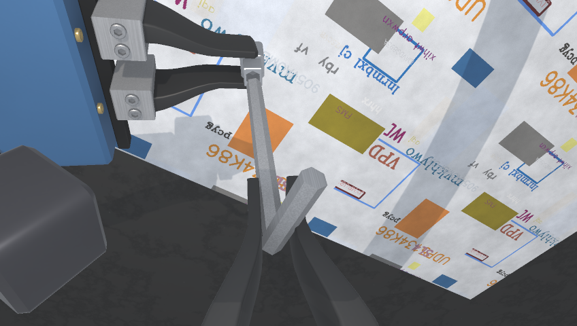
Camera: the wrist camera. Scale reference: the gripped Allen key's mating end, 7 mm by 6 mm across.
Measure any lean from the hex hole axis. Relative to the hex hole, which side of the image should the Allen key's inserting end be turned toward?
Right
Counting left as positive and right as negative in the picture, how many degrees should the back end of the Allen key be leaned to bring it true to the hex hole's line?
3°
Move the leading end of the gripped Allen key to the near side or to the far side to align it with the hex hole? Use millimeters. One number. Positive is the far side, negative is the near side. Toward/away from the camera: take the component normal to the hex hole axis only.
+2.0
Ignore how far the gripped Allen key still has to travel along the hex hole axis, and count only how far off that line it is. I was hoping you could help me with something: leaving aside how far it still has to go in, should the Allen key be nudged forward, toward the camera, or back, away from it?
back
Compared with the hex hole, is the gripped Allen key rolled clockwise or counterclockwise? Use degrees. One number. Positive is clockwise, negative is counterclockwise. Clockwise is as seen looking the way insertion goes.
+19
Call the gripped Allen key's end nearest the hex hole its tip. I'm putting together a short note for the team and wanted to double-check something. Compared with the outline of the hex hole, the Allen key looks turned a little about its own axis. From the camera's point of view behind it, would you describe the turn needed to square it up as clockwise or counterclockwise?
Counterclockwise
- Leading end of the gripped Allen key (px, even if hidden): (253, 83)
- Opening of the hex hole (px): (253, 77)
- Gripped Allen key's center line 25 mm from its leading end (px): (258, 118)
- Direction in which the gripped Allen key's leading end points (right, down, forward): [-0.15, -0.73, 0.66]
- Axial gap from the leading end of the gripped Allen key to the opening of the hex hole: 8.2 mm
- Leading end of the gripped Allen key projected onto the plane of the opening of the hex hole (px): (253, 74)
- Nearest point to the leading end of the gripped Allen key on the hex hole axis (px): (253, 87)
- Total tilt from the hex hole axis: 3°
